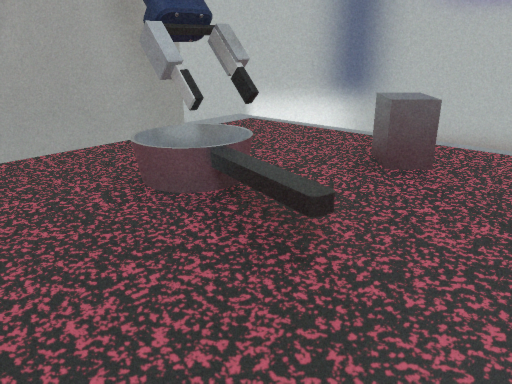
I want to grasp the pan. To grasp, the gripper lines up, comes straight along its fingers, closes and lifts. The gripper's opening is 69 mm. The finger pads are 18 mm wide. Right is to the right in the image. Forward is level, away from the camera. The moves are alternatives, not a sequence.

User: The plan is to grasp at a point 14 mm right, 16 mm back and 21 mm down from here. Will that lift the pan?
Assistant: No

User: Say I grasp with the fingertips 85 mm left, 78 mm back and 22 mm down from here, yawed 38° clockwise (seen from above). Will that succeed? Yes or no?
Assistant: No

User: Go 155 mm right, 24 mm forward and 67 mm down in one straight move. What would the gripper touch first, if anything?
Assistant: The pan
